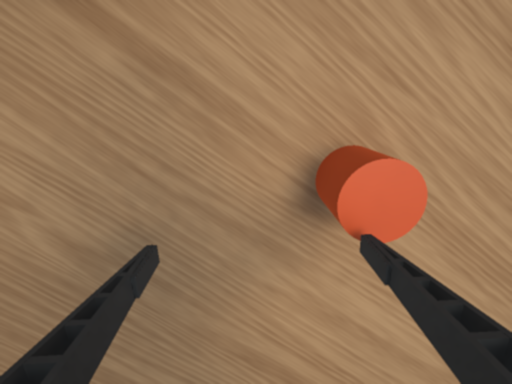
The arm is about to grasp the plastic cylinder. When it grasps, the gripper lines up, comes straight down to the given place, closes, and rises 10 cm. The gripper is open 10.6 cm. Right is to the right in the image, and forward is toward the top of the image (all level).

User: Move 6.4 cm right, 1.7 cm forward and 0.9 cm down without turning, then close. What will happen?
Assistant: It's held firmly, and lifts cleanly.

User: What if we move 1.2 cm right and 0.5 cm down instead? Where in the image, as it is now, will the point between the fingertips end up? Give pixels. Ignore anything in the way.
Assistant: [282, 243]

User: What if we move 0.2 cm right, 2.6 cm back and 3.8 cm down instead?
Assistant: [260, 255]
